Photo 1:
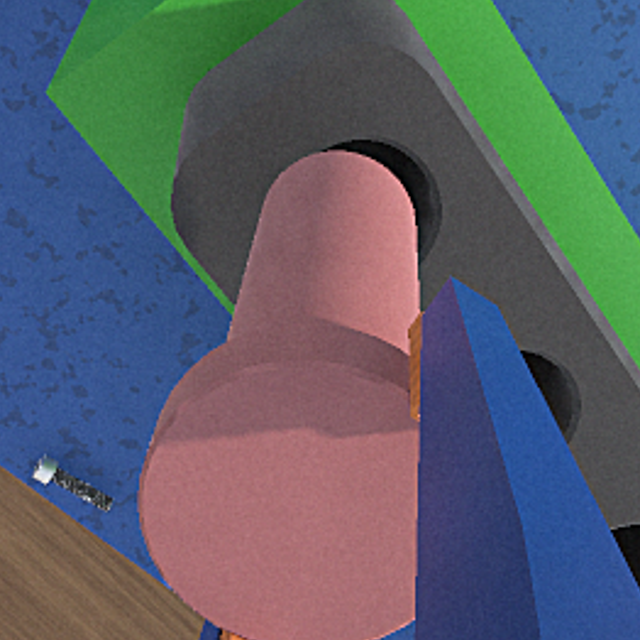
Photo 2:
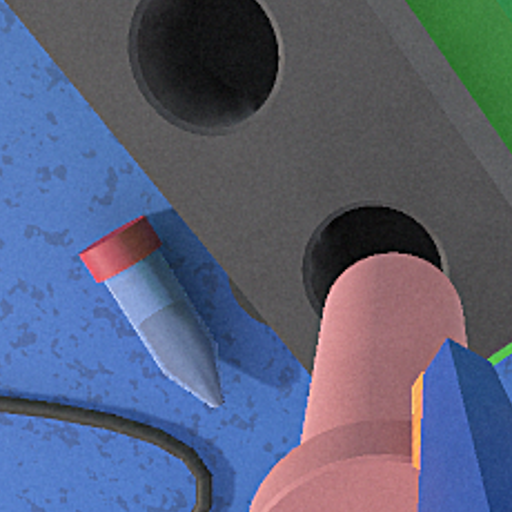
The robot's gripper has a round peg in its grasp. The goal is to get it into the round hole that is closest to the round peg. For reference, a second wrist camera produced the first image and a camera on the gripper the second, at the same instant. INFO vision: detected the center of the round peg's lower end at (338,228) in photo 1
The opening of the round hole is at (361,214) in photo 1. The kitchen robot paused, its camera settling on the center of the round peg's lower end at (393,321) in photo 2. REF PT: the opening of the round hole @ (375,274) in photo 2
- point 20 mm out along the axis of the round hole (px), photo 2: (361,310)
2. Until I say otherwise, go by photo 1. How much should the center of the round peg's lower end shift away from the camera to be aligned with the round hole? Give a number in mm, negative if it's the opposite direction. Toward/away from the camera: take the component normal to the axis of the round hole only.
4.0
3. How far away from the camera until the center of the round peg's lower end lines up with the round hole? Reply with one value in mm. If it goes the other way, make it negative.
4.0
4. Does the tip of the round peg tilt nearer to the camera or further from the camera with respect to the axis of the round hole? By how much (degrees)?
further, 2.5 degrees
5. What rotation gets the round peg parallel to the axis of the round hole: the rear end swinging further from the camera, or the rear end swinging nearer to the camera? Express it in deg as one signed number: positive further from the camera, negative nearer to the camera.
2.5
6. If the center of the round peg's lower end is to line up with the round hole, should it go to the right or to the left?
right
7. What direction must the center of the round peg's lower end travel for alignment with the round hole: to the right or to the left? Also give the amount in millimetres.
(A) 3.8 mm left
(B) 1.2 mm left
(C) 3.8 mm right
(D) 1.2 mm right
C
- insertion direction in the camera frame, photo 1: [-0.10, -0.52, 0.85]
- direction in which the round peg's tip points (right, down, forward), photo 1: [-0.01, -0.49, 0.87]
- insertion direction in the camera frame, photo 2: [0.07, -0.46, 0.88]
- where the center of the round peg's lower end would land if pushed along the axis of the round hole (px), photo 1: (333,193)
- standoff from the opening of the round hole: 15.0 mm
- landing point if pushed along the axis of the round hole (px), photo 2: (401,294)
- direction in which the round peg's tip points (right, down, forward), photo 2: [-0.01, -0.49, 0.87]
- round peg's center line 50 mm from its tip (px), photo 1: (322,373)
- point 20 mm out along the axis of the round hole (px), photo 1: (370,263)
